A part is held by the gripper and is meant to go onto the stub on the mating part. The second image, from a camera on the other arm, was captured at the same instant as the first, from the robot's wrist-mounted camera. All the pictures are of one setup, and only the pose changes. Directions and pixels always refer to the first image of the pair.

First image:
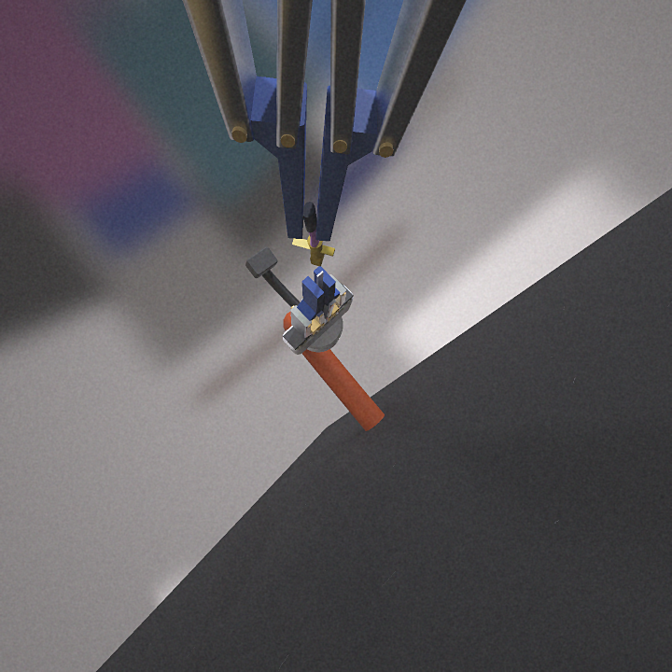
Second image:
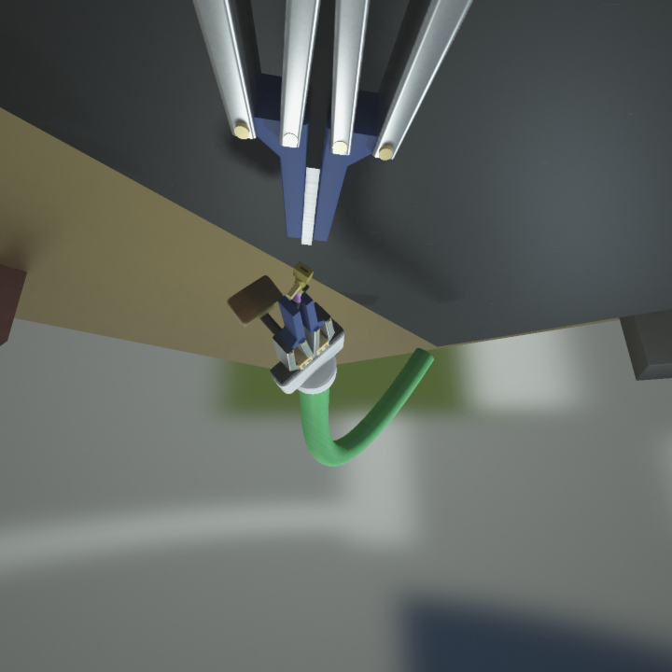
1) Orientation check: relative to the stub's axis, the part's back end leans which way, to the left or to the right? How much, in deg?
left, 4°
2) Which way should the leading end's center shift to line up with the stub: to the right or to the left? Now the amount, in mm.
right, 1 mm
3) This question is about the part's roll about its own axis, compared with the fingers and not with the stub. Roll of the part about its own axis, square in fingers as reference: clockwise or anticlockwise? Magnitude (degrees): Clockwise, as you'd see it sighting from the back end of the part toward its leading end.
clockwise, 14°
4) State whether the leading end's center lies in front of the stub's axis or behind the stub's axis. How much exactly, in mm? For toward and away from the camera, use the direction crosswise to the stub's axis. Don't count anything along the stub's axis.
behind, 1 mm
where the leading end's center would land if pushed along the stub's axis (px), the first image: [318, 272]
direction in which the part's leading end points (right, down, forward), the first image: [0.03, 0.11, 0.99]

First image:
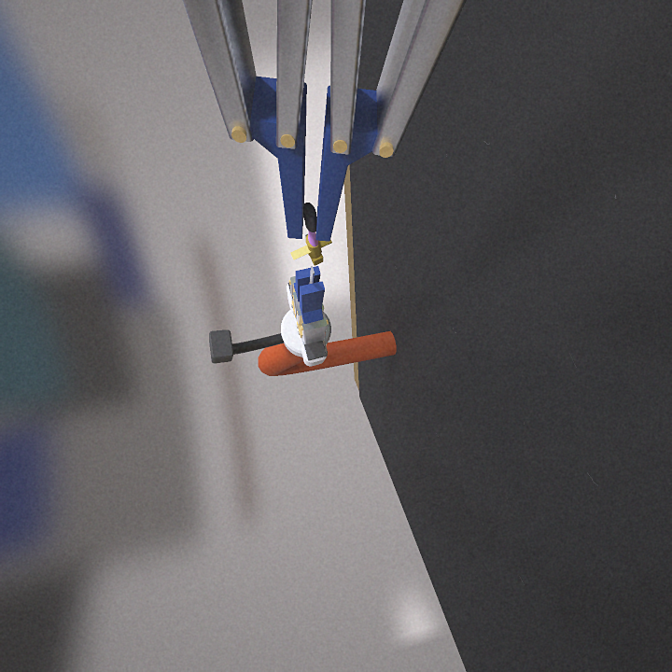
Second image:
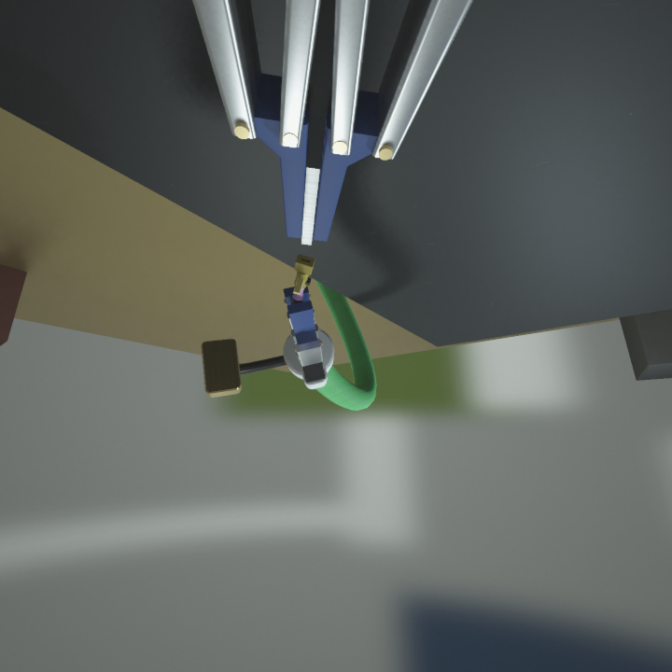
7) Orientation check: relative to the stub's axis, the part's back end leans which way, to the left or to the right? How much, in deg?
left, 4°
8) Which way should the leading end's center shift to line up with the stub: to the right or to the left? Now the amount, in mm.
left, 1 mm
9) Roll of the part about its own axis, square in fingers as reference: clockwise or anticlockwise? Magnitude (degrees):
anticlockwise, 28°
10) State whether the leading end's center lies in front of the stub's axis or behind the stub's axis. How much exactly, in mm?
behind, 1 mm
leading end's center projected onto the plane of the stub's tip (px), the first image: [314, 268]
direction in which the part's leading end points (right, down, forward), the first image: [-0.01, 0.09, 1.00]
